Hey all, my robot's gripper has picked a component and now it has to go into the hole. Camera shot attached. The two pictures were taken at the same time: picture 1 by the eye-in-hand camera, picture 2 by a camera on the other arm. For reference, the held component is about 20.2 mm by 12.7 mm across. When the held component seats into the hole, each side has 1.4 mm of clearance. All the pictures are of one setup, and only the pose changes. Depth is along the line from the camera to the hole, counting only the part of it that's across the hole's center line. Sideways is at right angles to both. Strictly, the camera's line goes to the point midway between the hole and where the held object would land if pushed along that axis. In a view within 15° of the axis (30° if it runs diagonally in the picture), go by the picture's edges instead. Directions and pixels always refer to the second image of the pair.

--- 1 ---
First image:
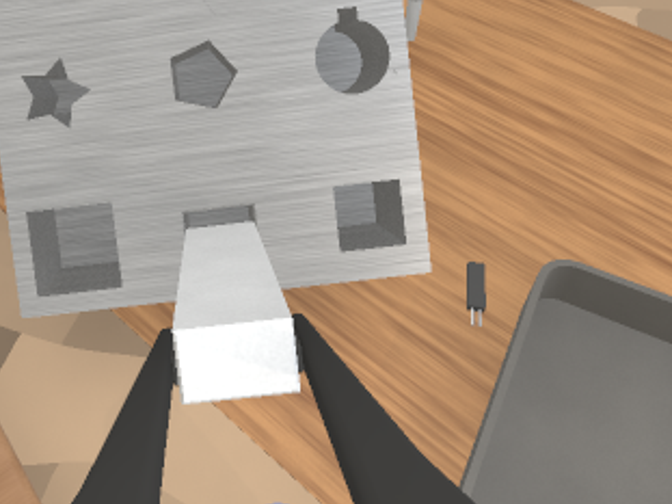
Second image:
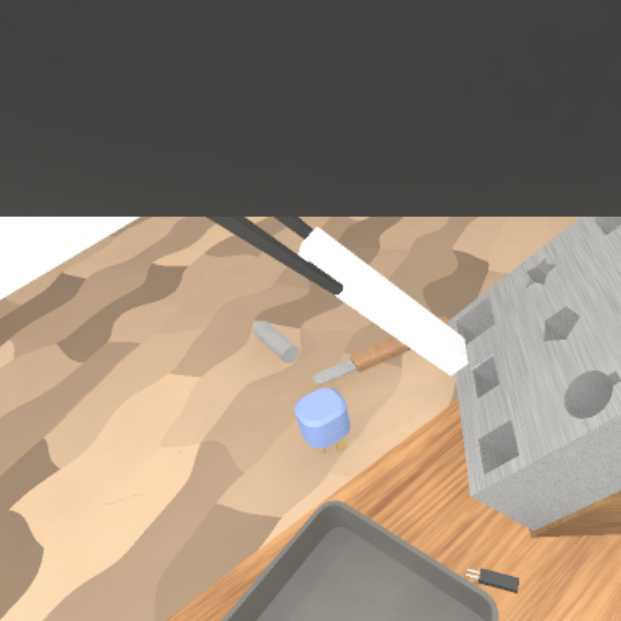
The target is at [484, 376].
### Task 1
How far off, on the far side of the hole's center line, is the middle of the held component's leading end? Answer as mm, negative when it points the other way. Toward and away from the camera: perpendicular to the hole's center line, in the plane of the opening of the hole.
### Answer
0.0
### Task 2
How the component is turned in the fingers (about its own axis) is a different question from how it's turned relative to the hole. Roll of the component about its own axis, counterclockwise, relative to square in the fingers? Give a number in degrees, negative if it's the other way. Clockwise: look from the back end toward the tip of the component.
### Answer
0
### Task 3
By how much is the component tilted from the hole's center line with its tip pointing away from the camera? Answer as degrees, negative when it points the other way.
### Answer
0
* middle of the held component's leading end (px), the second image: [458, 357]
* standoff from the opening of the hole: 21.9 mm

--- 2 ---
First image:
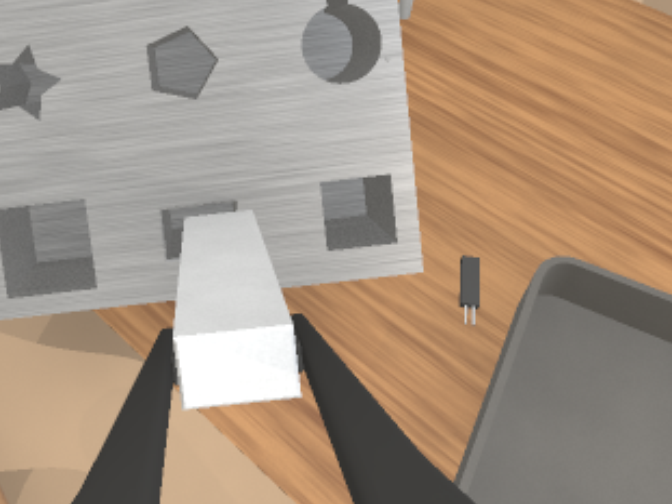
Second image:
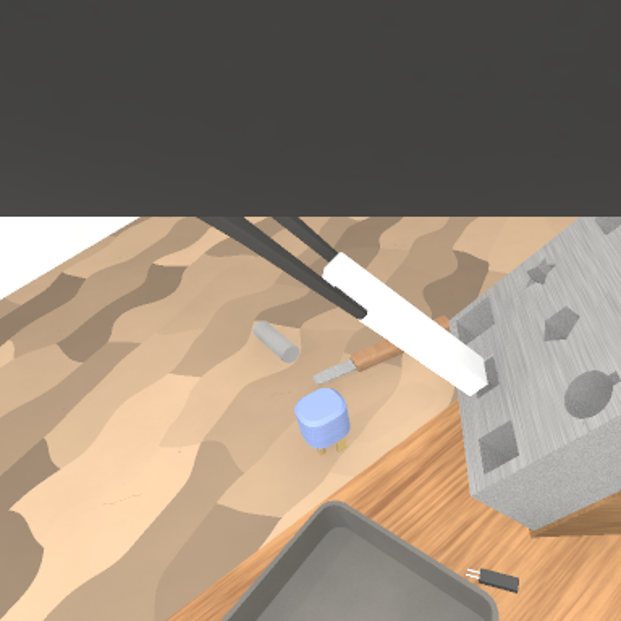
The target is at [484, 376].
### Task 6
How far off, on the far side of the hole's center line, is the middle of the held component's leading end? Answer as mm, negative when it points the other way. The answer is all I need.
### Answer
-5.2
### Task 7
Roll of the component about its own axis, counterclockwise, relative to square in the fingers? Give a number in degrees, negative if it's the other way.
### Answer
0
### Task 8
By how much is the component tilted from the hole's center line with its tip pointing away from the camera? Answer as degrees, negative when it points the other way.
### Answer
0
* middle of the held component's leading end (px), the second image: [477, 377]
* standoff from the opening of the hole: 7.6 mm

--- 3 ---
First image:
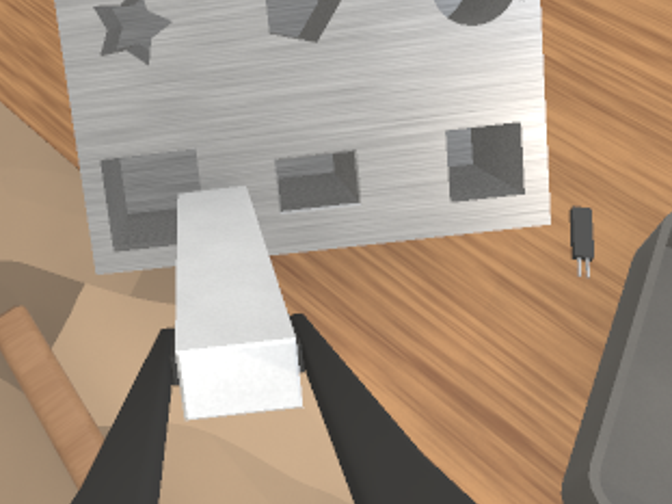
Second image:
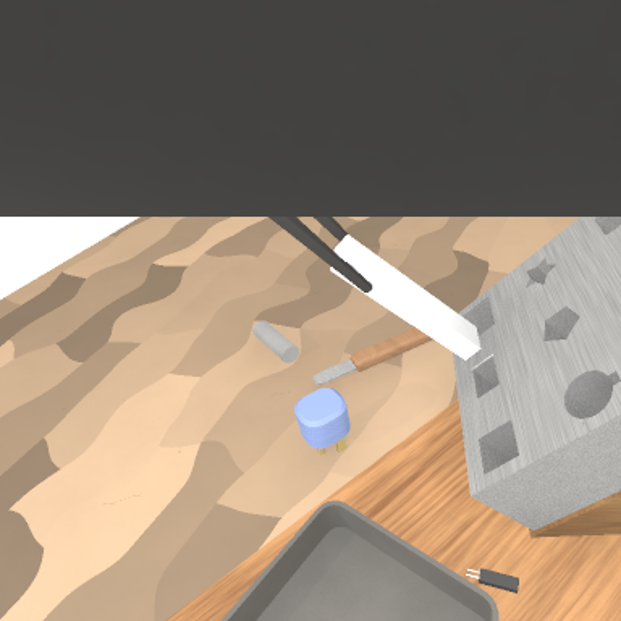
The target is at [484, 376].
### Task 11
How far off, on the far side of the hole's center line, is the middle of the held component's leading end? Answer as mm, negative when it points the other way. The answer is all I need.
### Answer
29.5
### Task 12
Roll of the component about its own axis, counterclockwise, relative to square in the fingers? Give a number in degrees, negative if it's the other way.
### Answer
0
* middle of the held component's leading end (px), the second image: [471, 343]
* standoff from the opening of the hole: 0.5 mm

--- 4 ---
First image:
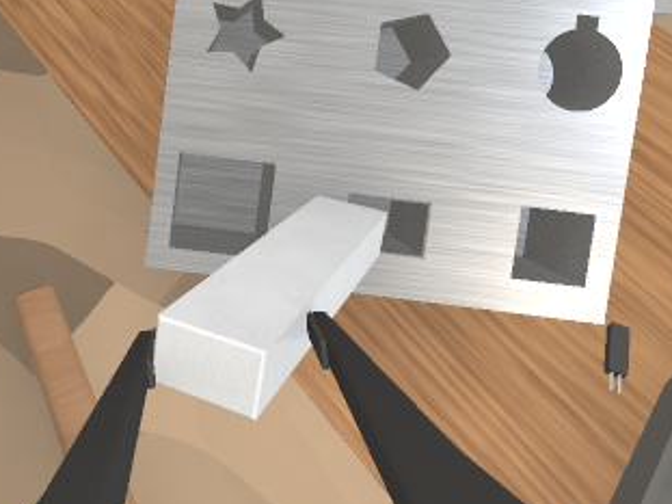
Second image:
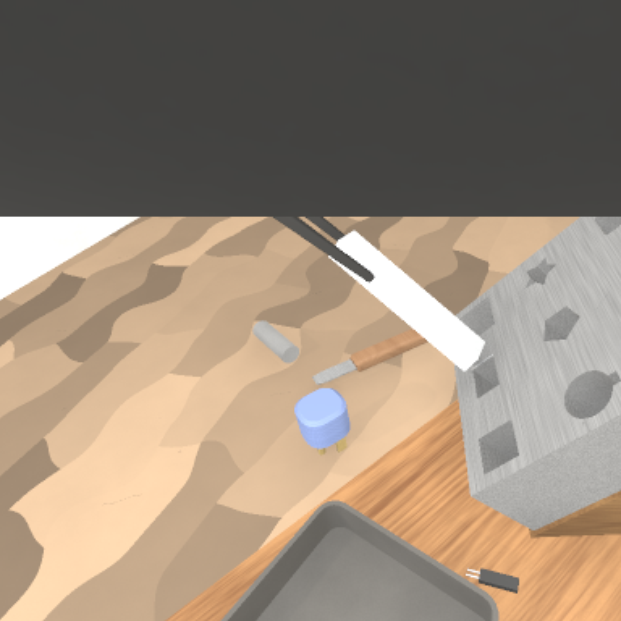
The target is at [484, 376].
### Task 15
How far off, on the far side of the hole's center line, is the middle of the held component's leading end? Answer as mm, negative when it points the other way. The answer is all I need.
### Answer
10.6
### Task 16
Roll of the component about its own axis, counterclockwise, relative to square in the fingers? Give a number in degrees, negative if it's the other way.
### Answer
-16
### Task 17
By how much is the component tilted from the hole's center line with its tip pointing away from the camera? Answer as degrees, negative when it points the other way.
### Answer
-24
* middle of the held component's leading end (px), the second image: [475, 357]
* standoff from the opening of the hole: 5.4 mm

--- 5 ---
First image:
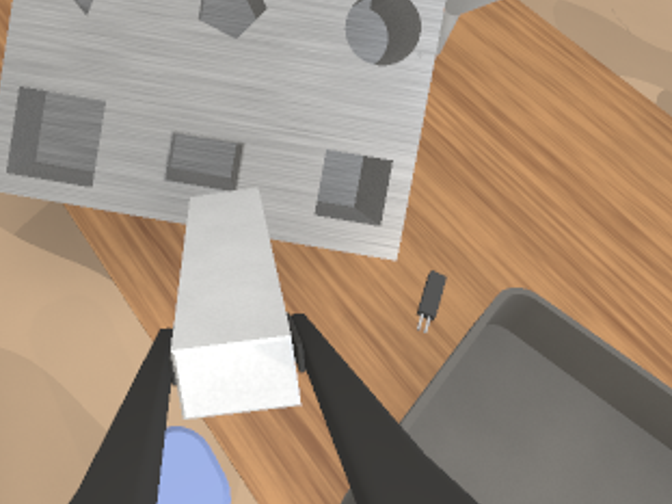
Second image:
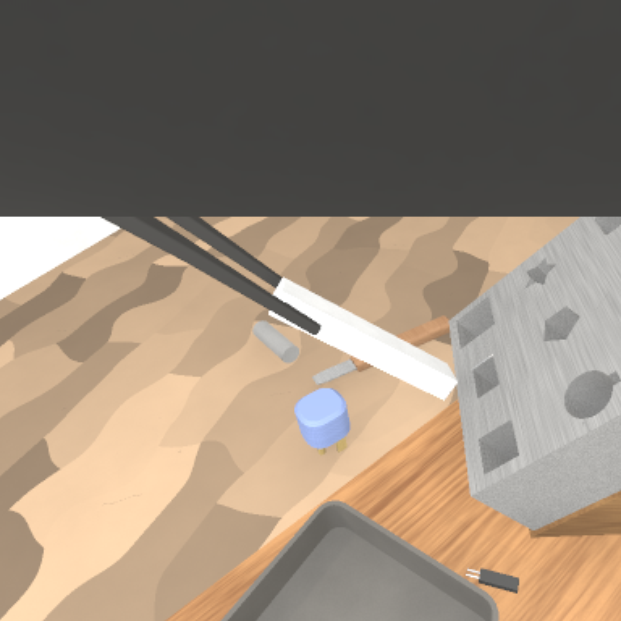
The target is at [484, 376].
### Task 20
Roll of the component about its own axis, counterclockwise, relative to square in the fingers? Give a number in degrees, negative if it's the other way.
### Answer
2
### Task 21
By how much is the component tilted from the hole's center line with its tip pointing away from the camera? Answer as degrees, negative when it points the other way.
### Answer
-4
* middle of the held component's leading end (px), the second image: [446, 381]
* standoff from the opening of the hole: 20.0 mm
